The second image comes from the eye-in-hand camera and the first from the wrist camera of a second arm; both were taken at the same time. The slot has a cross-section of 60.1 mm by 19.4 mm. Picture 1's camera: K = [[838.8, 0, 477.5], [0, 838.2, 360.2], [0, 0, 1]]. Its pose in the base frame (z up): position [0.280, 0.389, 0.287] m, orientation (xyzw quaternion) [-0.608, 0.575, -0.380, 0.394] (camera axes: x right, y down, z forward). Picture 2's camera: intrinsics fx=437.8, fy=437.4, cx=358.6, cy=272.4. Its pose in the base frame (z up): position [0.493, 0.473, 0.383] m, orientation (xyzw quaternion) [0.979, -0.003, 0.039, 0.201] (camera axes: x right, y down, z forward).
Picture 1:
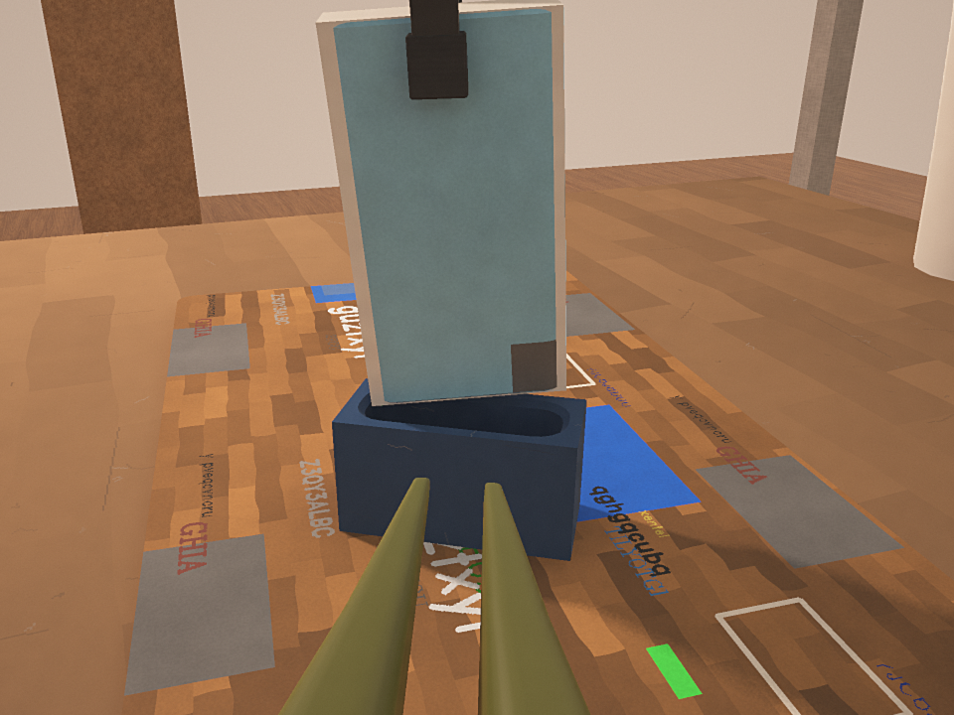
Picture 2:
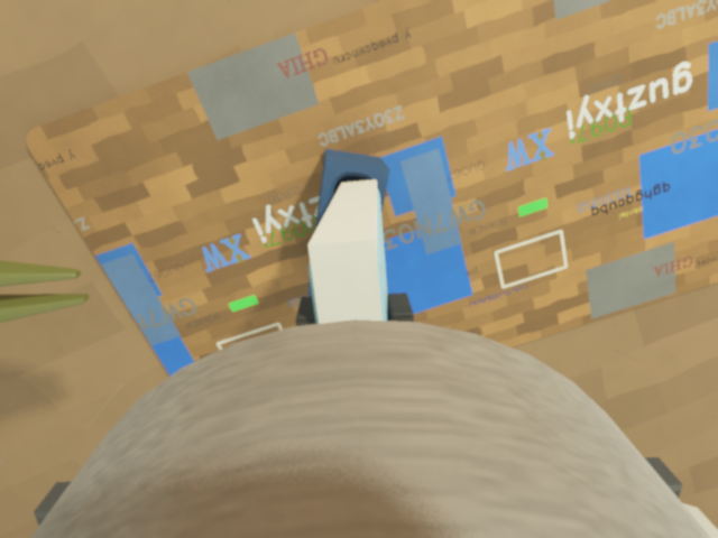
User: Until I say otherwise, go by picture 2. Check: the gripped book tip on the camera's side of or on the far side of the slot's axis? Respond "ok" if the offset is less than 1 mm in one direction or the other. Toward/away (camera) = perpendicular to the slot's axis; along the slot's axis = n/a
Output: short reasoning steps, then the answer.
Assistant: Picture 2: leading end at (364, 241), slot at (347, 235)
Picture 1: leading end at (469, 383), slot at (463, 410)
Let g be the gap along the axis, d the offset away from picture 2's camera, and s the offset to the right in picture 2
s ≈ 8.0 mm
In picture 2 it looks 4.2 mm out along the axis: 0.32 g + 0.95 d - 0.05 s = 4.2
In picture 1 it looks 8.2 mm out along the axis: 0.89 g + 0.07 d + 0.45 s = 8.2
Solving: g = 4.9 mm, d = 3.2 mm
Final answer: Far side
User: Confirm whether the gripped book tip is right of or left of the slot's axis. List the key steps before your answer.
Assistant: Leading end at (364, 241), slot at (347, 235)
Gap along the axis ≈ 4.9 mm
Pushed straight in, it lands at (363, 238)
Its miss has a component of 15.9 px right
Scale that way ≈ 1.97 px/mm
Offset = 15.9 / 1.97 = 8.1 mm
Final answer: Right
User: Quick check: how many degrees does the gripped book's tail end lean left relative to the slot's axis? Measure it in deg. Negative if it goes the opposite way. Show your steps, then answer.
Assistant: Leading end at (364, 241)
50 mm back along its center line: (361, 275)
If it were straight, that would be at (376, 283)
The difference has a component of 13.0 px left
At about 2.55 px/mm, that's 13.0 / 2.55 = 5.1 mm
Its tail end leans asin(5.1 / 50) = 6° that way, so its leading end points right
Final answer: +6
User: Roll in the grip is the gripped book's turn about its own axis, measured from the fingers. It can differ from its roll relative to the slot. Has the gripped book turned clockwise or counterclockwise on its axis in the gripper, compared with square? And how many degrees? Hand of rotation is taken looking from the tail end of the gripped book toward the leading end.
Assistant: Counterclockwise, 4 degrees
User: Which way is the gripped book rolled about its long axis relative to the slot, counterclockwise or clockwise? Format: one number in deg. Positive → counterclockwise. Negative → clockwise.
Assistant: +15
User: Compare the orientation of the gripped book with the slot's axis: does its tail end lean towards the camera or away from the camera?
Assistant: Towards
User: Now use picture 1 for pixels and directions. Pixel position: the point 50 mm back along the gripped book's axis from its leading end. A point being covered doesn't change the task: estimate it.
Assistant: (458, 230)
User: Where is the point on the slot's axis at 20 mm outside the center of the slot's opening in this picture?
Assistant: (463, 349)
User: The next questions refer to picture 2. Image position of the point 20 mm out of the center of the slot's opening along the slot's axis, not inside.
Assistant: (349, 249)
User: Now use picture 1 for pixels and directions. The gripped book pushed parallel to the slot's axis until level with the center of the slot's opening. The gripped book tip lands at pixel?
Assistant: (469, 398)
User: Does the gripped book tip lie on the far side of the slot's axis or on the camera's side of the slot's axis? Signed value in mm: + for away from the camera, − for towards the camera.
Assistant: +8.5
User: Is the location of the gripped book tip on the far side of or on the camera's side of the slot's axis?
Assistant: Far side
